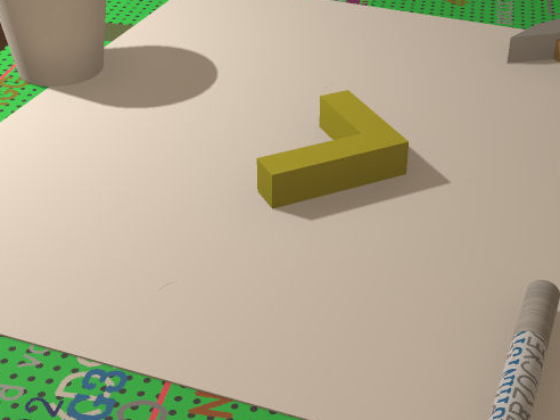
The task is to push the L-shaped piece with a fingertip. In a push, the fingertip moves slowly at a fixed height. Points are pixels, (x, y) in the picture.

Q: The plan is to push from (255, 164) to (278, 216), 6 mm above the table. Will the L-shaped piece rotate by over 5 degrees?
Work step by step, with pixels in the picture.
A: In the picture, it goes mostly down.
The center of mass is at (341, 150). Projected to the push's height, it's at (341, 157).
The push's line passes left of the center of mass.
Pushing down, left of the center of mass, turns it counterclockwise.
Answer: Yes.
